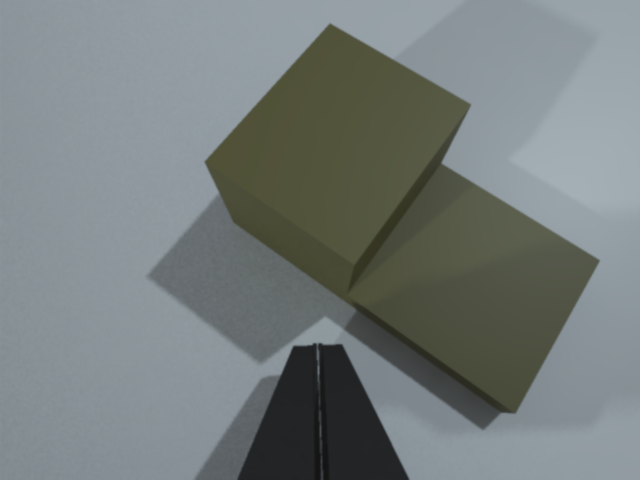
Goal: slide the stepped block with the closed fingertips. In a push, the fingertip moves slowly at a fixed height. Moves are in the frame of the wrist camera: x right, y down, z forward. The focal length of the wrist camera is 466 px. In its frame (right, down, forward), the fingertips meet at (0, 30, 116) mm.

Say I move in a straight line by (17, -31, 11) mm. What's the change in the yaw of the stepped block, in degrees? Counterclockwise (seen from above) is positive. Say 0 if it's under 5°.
12

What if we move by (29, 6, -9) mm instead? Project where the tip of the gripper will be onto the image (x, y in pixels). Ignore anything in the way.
(445, 396)

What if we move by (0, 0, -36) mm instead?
(317, 413)

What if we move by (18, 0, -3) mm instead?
(390, 362)

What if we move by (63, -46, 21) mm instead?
(532, 184)
